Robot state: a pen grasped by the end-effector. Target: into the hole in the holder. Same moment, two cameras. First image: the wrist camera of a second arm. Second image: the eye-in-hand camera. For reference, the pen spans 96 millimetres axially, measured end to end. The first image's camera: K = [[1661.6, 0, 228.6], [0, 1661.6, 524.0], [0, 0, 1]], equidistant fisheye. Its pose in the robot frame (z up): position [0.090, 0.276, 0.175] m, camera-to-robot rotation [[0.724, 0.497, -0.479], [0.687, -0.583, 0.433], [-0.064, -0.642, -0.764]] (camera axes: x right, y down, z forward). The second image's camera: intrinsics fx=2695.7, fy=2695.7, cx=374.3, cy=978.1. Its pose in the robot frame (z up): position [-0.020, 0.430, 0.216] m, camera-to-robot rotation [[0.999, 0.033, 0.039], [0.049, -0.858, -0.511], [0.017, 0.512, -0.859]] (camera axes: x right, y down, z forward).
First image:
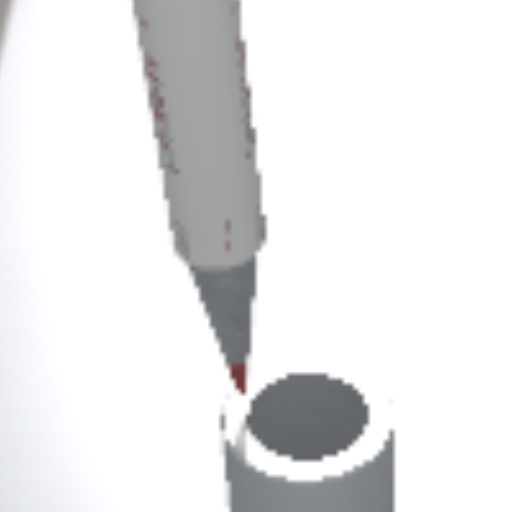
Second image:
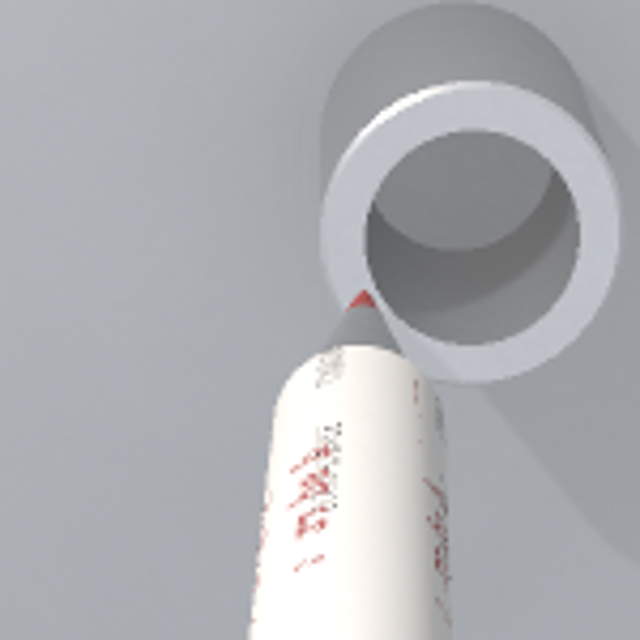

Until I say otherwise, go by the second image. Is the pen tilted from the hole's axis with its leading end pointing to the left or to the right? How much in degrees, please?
right, 2 degrees
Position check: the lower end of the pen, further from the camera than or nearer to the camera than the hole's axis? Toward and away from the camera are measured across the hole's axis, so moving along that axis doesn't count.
further
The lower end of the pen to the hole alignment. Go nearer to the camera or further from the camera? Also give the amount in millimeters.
nearer, 2.5 mm
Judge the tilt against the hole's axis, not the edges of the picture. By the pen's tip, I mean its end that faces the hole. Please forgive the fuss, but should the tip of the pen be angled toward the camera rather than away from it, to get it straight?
No
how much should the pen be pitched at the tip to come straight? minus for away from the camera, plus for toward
-2°
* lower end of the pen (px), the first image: [241, 391]
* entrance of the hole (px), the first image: [307, 415]
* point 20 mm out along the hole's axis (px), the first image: [302, 294]
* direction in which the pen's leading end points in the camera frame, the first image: [0.10, 0.64, 0.76]
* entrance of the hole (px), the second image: [472, 239]
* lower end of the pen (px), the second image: [364, 298]
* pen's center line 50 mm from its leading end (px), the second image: [352, 596]
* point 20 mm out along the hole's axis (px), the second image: [487, 326]
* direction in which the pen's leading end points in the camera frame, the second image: [0.01, -0.54, 0.84]
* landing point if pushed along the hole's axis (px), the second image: [363, 288]
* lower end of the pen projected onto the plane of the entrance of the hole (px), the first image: [242, 404]
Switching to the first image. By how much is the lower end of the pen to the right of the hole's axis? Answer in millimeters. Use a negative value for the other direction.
-8.0
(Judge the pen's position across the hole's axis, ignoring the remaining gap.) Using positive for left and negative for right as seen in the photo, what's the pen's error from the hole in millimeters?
+8.0 mm
